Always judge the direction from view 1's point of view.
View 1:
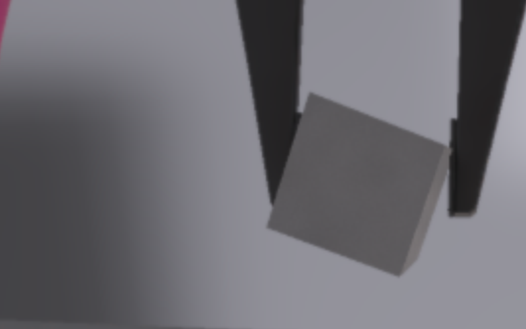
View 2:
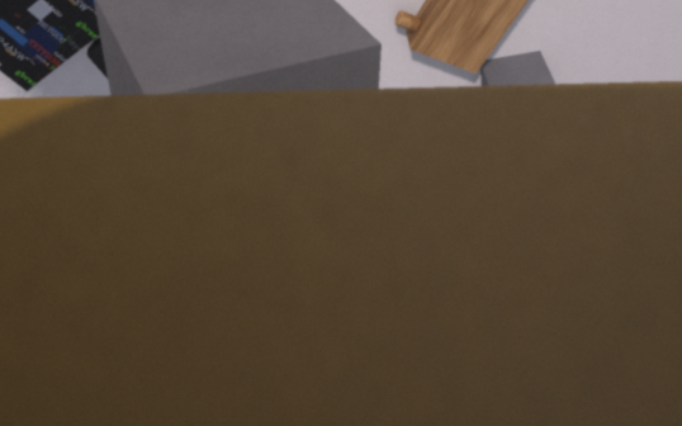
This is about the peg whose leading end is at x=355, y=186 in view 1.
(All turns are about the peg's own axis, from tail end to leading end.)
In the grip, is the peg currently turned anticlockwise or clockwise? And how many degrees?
clockwise, 19 degrees
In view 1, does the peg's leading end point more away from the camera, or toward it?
toward
